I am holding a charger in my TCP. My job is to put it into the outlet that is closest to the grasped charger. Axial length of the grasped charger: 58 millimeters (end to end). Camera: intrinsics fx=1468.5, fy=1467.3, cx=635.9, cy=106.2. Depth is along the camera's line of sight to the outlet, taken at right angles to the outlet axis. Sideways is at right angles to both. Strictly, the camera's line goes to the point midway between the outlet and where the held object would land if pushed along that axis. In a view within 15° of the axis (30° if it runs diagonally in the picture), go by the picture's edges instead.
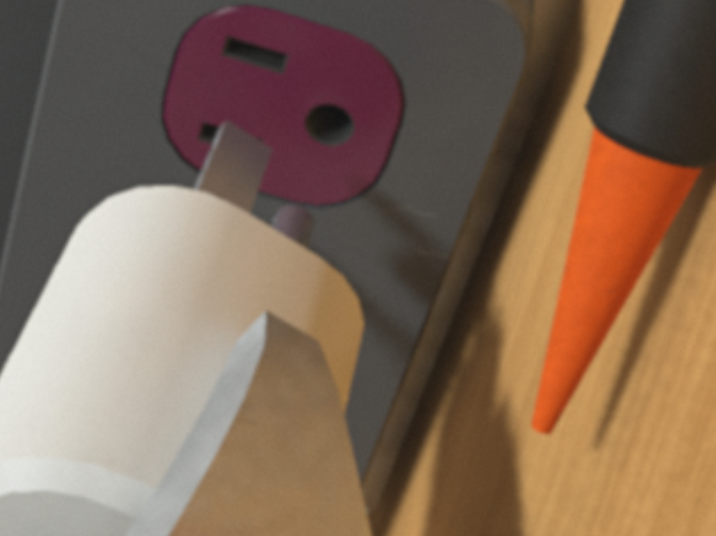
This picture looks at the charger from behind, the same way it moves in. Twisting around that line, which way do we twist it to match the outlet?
Counterclockwise.
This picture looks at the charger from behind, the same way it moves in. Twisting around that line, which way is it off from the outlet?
Clockwise.
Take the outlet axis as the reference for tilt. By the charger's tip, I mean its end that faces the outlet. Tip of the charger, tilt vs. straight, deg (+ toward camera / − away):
4.8°
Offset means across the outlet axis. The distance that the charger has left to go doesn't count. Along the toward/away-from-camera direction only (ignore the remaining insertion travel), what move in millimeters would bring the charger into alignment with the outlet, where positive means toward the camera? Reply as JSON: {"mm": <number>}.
{"mm": 6.2}
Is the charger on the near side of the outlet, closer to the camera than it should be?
No
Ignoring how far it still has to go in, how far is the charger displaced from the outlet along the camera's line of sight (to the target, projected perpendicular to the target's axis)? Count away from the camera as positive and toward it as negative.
+6.2 mm
